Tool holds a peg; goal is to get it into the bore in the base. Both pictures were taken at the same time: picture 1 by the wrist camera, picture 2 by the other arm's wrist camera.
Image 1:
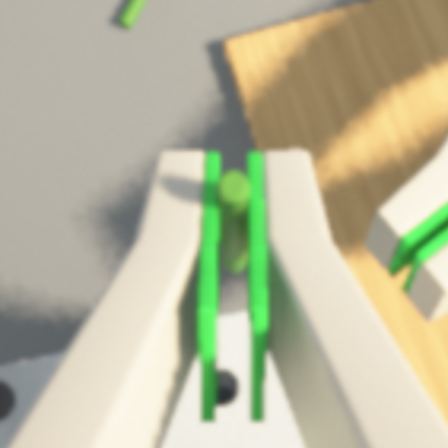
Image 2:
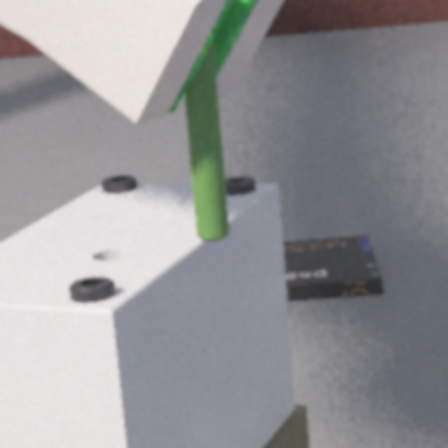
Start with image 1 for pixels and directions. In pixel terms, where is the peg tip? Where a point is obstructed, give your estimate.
(234, 259)
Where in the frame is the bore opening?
(222, 387)
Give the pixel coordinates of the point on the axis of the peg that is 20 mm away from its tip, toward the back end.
(233, 232)
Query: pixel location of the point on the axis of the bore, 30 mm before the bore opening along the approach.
(224, 359)
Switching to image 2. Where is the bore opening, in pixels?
(111, 254)
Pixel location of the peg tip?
(213, 237)
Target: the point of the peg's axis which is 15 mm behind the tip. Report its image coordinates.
(204, 133)
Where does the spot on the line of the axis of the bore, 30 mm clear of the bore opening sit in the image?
(90, 58)
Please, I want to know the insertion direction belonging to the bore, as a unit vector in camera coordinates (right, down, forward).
[0.09, 0.96, 0.25]
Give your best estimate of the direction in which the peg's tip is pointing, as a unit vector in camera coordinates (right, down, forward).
[0.09, 0.97, 0.22]
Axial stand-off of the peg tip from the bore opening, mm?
5.0 mm
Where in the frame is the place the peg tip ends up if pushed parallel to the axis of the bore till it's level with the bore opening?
(216, 271)
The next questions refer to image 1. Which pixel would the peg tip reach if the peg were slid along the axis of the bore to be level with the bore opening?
(233, 266)
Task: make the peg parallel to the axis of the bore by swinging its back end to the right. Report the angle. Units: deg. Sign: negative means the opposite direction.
1.3
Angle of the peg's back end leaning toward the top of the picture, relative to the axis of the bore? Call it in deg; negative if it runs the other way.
-0.8
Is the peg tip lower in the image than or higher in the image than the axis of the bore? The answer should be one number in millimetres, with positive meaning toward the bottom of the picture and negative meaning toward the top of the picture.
-20.3
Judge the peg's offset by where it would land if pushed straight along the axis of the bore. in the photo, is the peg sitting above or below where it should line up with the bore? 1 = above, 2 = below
1
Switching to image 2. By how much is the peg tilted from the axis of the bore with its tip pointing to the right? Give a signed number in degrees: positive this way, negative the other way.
-0.2
